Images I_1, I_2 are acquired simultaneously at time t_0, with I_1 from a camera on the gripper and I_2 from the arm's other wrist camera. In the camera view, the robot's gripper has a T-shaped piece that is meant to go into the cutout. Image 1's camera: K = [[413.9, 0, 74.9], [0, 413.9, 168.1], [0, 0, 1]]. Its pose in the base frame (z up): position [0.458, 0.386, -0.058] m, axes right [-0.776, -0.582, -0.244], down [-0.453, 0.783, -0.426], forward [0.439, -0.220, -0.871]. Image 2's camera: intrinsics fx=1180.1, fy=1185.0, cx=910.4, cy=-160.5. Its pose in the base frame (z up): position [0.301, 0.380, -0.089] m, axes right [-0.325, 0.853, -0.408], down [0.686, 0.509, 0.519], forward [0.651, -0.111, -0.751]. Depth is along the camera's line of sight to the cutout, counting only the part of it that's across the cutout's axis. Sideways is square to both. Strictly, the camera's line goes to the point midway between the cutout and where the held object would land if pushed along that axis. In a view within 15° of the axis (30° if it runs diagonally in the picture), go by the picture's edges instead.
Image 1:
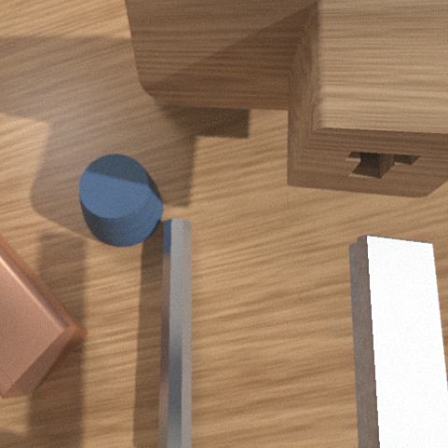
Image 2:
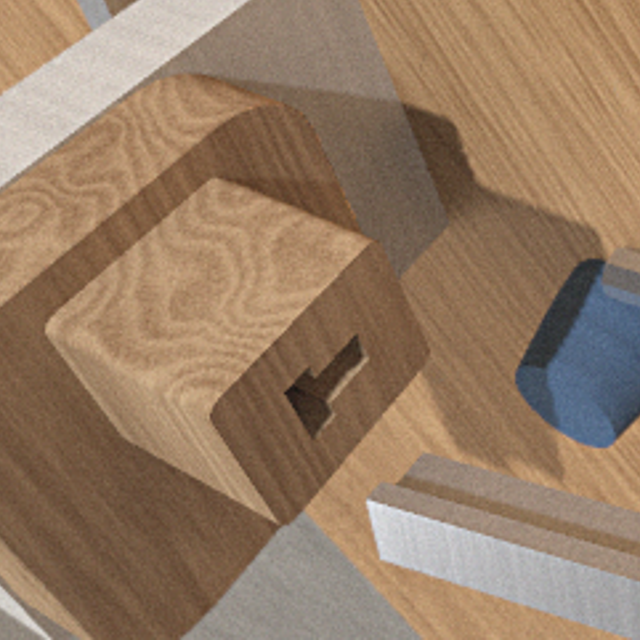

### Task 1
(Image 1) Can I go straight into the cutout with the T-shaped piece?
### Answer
No. Swing the T-shaped piece's back end 8 degrees closer to the camera, pivoting on its tip. Twist it 13 degrees counterclockwise, as seen from its back end. Move the T-shaped piece 7 mm farther from the camera. Then guide it straight in.
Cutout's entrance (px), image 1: (374,166)
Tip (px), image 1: (378,241)
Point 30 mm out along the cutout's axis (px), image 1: (388,359)
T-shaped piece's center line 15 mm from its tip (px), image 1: (386,355)
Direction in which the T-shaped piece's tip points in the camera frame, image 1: [0.14, -0.95, 0.28]
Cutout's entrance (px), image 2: (331,380)
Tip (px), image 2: (398,495)
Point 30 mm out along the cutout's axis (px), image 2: (544,483)
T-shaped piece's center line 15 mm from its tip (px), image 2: (521,532)
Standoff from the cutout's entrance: 15 mm
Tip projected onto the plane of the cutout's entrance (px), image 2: (295,442)
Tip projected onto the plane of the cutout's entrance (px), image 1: (372,147)
